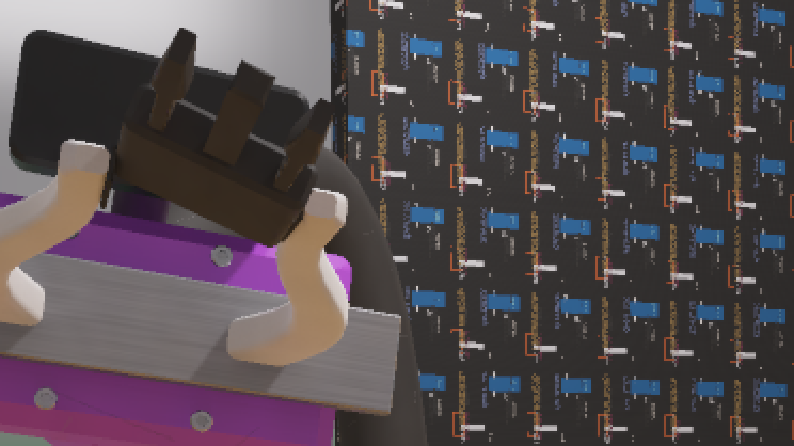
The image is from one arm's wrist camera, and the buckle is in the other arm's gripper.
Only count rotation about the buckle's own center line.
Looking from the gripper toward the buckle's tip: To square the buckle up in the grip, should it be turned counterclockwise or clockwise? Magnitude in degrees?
Clockwise, 16°
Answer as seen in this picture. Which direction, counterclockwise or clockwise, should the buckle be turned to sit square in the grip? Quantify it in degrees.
Counterclockwise, 16°
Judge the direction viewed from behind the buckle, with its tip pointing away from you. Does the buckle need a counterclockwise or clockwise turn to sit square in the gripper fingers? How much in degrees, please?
Clockwise, 16°
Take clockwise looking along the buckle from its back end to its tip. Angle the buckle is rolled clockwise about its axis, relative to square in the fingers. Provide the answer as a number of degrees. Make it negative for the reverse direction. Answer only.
-16
